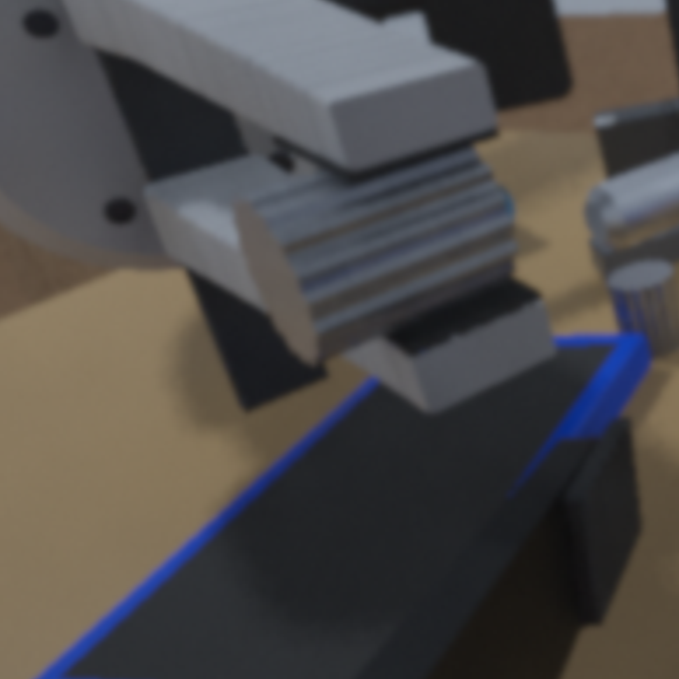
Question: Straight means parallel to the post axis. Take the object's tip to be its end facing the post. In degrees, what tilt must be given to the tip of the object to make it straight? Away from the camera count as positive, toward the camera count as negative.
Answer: -2.4°
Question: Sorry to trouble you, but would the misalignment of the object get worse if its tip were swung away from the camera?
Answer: Yes
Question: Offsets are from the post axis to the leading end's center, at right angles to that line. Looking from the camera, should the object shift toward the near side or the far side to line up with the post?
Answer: Near side
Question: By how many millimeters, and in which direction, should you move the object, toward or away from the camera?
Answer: 2.4 mm toward the camera
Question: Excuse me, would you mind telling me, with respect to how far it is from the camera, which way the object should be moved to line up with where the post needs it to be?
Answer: Nearer the camera
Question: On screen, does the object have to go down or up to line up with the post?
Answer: Down
